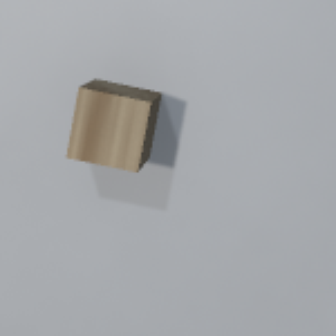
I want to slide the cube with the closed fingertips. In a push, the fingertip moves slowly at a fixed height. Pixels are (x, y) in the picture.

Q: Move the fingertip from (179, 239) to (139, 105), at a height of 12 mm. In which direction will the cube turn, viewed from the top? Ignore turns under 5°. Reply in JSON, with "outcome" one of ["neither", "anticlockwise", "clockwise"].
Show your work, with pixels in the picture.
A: In the picture, it goes mostly up.
The center of mass is at (115, 124).
The push's line passes right of the center of mass.
Pushing up, right of the center of mass, turns it counterclockwise.
Answer: {"outcome": "anticlockwise"}
